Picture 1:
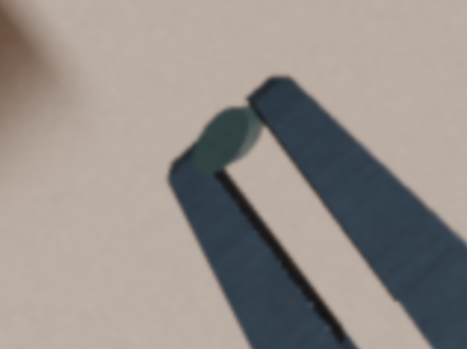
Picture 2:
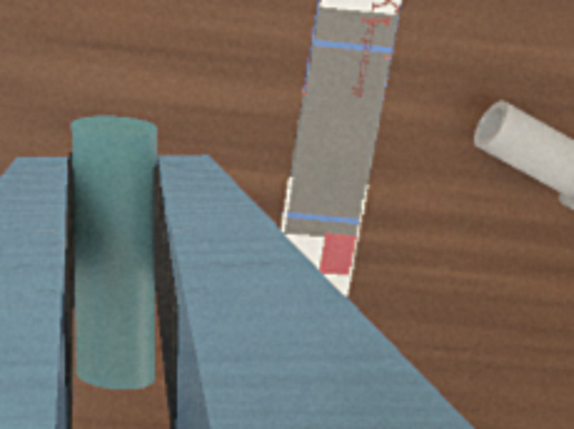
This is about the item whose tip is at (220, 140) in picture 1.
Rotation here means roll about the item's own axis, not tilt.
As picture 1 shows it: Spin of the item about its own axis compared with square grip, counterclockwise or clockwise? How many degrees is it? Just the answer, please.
counterclockwise, 14 degrees

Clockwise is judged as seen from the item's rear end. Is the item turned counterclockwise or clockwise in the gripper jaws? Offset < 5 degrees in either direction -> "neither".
clockwise
